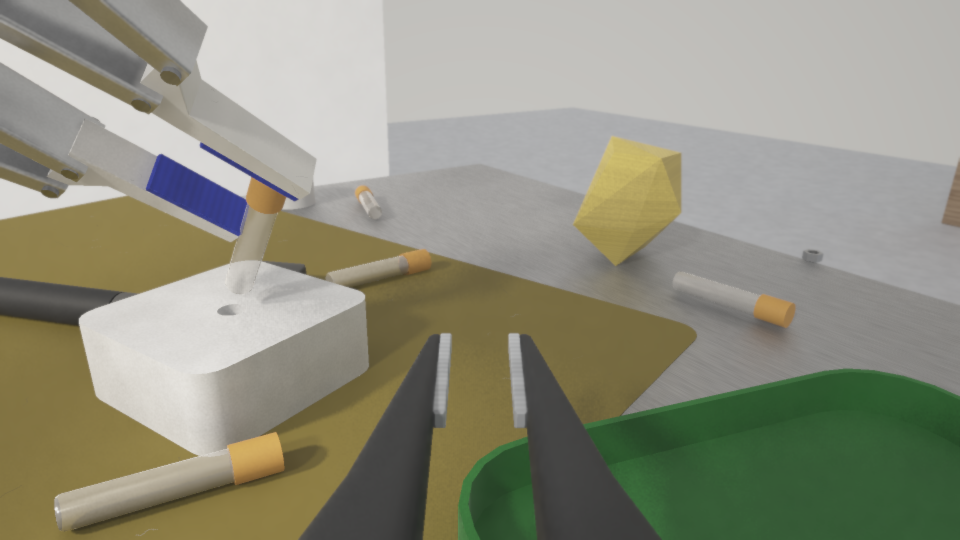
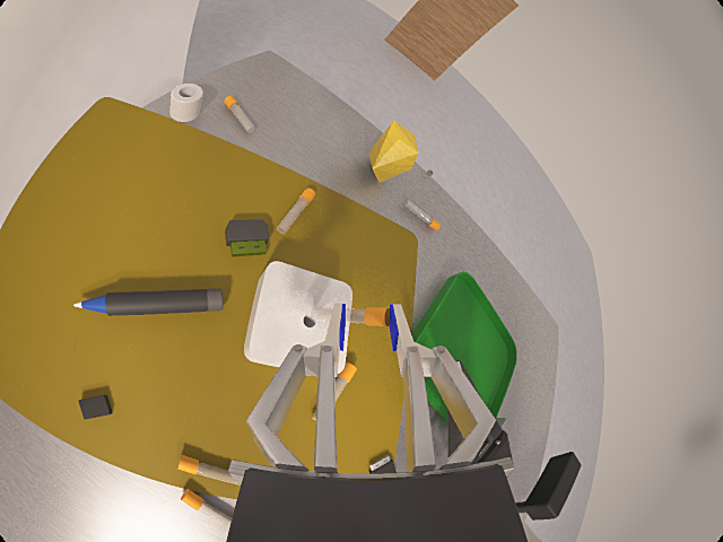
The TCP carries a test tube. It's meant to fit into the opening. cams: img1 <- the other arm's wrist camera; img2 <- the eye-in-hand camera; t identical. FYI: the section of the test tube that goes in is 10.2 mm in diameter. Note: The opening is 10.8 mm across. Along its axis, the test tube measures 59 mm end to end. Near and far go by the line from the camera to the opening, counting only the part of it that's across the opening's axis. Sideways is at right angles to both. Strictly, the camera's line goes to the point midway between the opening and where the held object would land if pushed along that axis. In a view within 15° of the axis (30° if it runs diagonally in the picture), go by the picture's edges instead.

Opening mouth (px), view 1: [232, 309]
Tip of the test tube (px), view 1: [238, 284]
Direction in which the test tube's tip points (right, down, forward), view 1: [-0.43, 0.64, 0.64]
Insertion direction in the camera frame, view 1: [-0.01, 0.93, 0.36]
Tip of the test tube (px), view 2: [314, 313]
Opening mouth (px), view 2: [309, 320]
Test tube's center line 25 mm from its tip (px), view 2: [342, 315]
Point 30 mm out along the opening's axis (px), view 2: [325, 313]
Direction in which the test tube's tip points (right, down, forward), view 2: [-0.90, 0.03, 0.44]
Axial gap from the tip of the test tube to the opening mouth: 8.6 mm
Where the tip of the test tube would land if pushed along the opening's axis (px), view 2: [310, 315]
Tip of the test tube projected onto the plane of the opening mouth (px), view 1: [241, 305]

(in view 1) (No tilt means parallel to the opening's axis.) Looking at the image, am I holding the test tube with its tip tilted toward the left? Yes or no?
Yes

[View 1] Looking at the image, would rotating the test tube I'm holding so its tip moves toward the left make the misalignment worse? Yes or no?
Yes

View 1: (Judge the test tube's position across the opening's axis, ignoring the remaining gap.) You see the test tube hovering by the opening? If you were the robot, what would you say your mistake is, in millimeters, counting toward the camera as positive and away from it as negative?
-2.7 mm

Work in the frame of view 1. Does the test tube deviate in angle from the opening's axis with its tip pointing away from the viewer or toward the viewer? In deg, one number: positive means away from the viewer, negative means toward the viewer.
31
